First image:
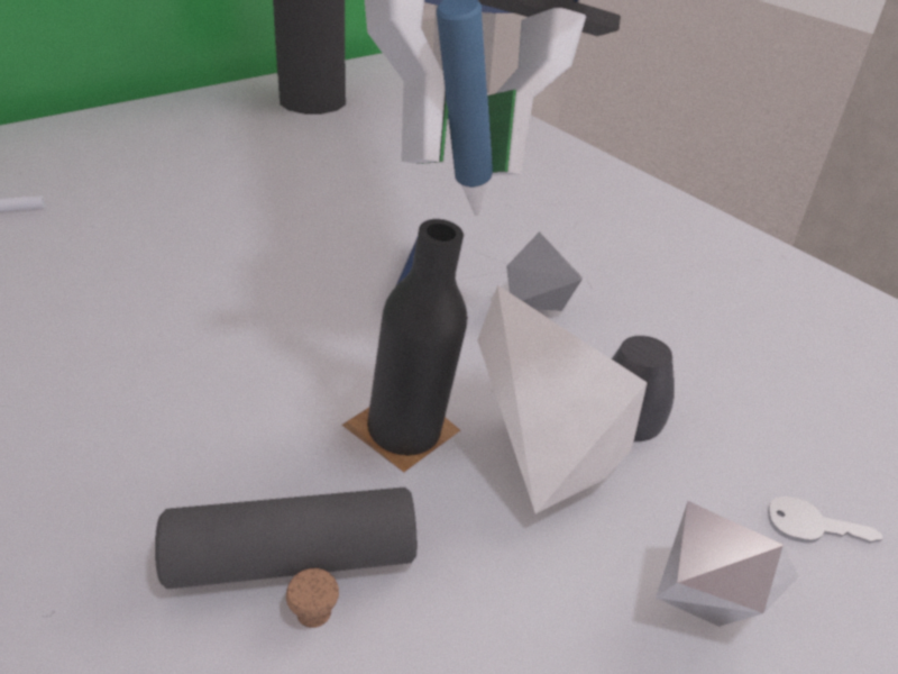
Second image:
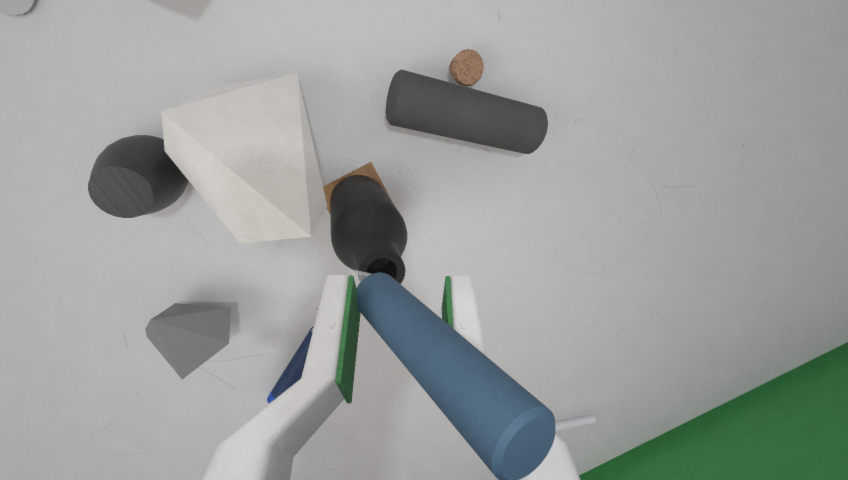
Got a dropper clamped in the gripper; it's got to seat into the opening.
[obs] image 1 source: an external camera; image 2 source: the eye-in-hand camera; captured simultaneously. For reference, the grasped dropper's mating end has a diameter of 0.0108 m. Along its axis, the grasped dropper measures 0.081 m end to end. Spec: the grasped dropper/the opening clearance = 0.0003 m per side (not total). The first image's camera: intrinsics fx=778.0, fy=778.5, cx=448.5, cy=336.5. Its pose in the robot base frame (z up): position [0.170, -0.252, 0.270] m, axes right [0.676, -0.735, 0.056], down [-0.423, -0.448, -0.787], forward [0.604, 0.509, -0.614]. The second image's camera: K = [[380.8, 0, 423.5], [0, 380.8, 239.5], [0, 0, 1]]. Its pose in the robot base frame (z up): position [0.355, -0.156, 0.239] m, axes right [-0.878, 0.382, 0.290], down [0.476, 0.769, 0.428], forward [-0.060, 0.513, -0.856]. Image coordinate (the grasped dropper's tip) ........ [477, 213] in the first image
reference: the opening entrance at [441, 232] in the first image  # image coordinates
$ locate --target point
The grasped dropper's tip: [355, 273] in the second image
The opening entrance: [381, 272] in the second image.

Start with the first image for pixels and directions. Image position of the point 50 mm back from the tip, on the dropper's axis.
[466, 96]
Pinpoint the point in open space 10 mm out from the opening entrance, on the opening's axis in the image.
[445, 210]
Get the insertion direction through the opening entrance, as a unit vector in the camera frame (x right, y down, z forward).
[-0.16, 0.72, 0.68]
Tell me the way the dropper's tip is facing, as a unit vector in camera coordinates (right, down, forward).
[0.10, 0.64, 0.76]
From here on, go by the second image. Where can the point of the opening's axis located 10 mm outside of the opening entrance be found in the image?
[385, 283]
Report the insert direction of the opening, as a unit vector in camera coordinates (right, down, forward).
[-0.23, -0.31, 0.92]
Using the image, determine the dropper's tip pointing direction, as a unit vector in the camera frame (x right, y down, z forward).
[-0.49, -0.27, 0.83]
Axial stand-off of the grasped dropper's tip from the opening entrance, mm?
11.7 mm
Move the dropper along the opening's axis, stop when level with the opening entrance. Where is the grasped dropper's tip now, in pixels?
[352, 260]
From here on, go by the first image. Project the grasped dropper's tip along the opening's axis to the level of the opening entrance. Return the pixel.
[471, 238]
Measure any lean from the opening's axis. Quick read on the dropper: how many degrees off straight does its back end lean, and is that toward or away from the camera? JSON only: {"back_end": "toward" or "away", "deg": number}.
{"back_end": "toward", "deg": 8.2}
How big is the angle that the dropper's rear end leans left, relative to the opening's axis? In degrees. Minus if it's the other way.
13.7
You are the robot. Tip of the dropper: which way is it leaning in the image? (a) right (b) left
a
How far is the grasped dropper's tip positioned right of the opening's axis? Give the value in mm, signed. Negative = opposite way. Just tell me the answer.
11.9
